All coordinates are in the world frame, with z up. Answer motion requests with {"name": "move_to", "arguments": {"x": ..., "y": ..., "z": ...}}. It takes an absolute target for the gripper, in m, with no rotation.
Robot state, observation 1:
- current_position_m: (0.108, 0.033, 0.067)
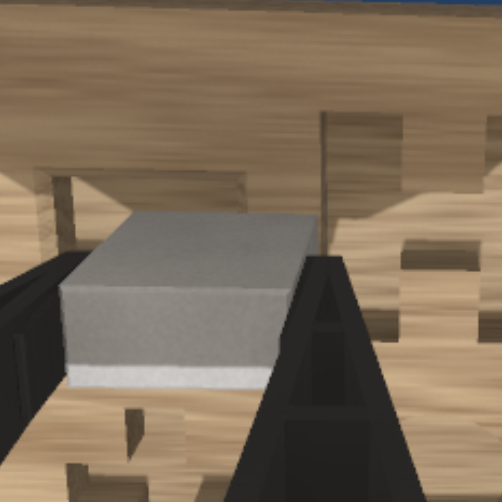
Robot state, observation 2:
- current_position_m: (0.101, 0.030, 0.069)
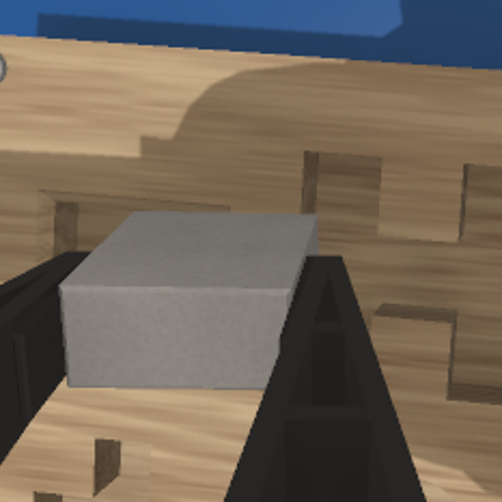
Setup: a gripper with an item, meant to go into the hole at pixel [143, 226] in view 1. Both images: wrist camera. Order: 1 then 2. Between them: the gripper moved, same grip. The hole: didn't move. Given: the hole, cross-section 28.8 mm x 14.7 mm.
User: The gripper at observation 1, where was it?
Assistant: (0.108, 0.033, 0.067)
